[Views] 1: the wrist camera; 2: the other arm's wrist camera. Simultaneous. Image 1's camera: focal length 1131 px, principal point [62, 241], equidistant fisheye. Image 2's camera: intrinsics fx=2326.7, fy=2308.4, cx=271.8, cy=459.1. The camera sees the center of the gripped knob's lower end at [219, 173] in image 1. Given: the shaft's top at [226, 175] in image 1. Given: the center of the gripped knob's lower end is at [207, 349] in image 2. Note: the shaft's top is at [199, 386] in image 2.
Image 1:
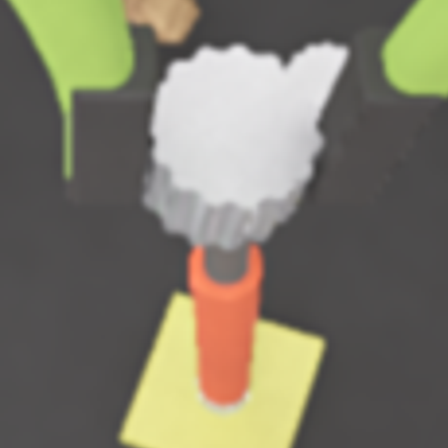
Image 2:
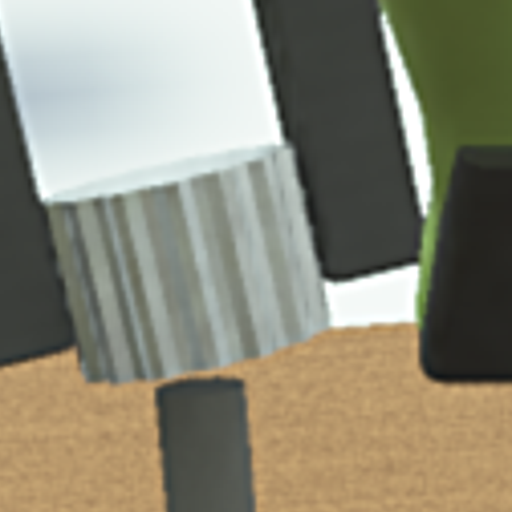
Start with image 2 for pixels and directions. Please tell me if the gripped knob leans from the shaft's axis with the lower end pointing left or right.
right
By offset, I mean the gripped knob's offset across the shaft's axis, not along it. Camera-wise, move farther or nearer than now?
Nearer
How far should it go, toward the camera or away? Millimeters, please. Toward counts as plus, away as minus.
+1.0 mm
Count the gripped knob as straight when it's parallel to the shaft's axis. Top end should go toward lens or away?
toward
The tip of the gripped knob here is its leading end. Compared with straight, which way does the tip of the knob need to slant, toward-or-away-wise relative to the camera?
Away from the camera
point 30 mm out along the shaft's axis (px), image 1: [226, 51]
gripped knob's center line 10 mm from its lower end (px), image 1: [230, 140]
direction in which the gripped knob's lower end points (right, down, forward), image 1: [0.00, 0.33, 0.95]
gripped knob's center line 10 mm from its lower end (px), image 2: [178, 227]
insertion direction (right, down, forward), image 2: [0.08, 0.97, 0.25]
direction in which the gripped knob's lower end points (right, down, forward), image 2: [0.22, 0.95, 0.21]
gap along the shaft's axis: 0.27 cm
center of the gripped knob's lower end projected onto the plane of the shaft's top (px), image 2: [210, 382]
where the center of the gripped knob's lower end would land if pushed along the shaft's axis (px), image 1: [219, 182]
